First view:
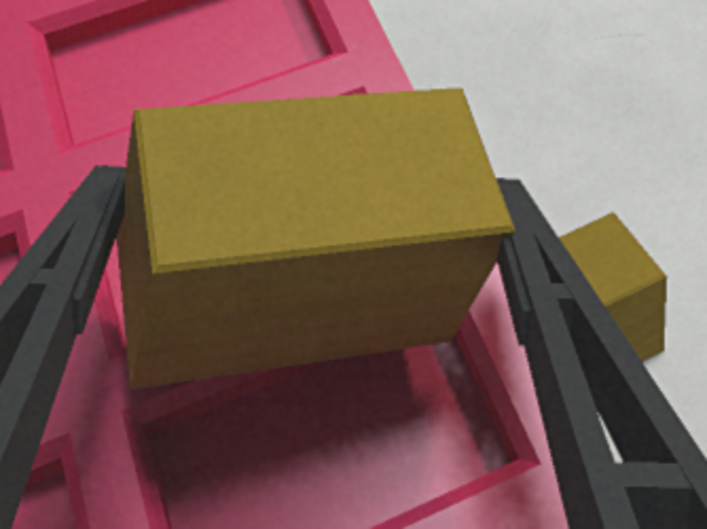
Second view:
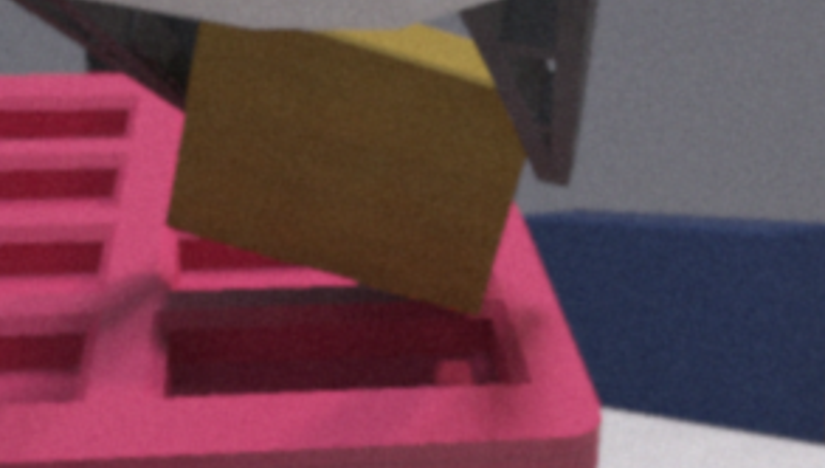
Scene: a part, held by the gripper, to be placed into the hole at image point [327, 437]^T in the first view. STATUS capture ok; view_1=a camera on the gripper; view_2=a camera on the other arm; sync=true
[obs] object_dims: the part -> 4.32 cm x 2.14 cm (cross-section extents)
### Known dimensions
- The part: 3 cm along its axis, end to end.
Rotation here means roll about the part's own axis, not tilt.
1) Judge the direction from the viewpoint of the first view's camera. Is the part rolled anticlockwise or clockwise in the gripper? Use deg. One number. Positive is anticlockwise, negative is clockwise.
14

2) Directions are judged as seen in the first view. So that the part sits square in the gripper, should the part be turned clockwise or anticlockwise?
clockwise

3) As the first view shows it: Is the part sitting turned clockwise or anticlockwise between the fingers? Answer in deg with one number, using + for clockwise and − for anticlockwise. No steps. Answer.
-14

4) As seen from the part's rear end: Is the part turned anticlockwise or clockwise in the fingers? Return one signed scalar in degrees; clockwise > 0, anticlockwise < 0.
-14
